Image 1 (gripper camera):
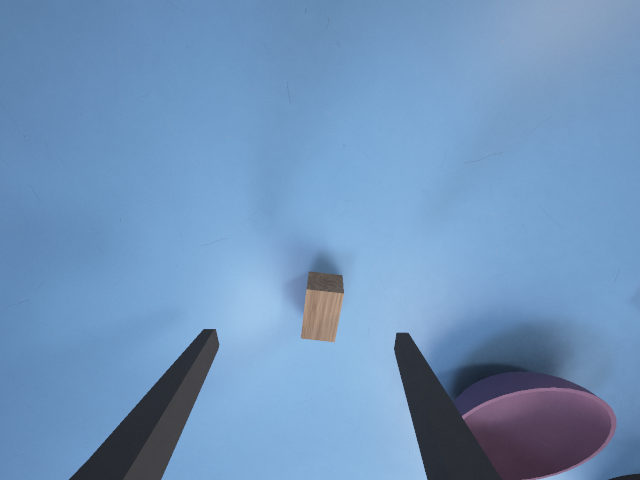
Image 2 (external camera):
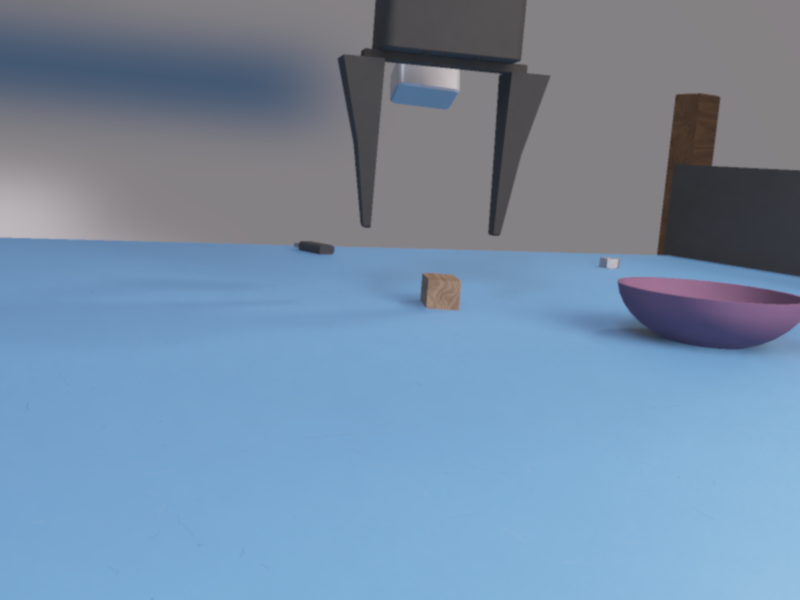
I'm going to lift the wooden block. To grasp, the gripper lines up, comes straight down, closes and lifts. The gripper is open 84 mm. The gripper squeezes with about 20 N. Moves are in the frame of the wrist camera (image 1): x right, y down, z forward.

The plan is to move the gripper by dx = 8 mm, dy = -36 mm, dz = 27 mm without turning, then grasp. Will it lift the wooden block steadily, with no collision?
No.

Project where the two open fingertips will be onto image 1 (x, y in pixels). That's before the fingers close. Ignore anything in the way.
(249, 257) and (395, 259)

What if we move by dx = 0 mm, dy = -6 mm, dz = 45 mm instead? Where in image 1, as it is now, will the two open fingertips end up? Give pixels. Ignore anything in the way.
(245, 302) and (374, 304)

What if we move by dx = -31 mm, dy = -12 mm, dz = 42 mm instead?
(195, 293) and (327, 295)

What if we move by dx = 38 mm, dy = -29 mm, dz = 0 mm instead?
(297, 276) and (476, 278)

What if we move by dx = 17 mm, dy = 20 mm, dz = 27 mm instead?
(264, 354) and (410, 357)
